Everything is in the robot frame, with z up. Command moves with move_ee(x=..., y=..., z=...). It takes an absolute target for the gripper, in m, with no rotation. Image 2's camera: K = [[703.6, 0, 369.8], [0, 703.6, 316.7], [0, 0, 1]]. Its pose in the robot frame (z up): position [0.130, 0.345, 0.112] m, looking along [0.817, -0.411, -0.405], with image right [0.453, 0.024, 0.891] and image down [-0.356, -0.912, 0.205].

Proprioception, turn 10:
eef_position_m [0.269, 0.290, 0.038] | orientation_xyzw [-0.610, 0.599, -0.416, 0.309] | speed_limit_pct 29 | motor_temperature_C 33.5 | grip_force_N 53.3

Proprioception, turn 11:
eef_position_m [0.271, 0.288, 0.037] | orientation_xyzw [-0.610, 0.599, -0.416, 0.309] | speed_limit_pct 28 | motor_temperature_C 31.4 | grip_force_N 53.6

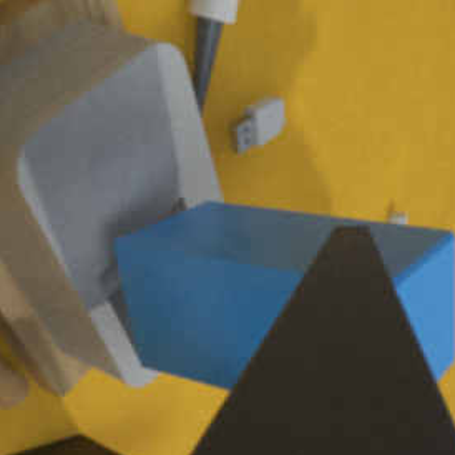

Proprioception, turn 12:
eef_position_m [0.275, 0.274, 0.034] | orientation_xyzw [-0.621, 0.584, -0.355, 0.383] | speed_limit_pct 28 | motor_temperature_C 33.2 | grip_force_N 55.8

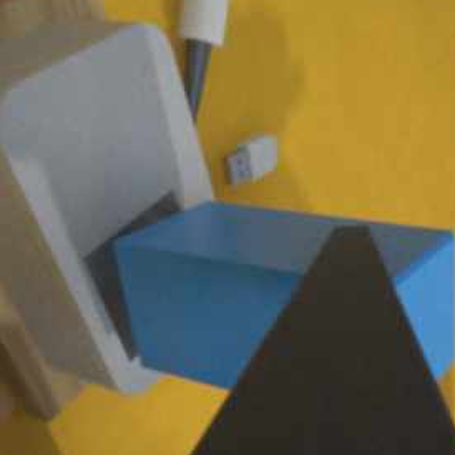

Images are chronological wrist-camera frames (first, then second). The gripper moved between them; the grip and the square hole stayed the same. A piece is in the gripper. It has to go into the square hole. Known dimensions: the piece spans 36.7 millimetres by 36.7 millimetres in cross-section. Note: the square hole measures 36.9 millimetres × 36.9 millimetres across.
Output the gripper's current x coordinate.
0.275 m
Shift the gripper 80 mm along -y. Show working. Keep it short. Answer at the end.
Now at [0.275, 0.274, 0.034]
Move by [0.000, -0.080, 0.000]
x: 0.275 + 0.000 = 0.275
y: 0.274 - 0.080 = 0.194
z: 0.034 + 0.000 = 0.034
So: move_ee(x=0.275, y=0.194, z=0.034)
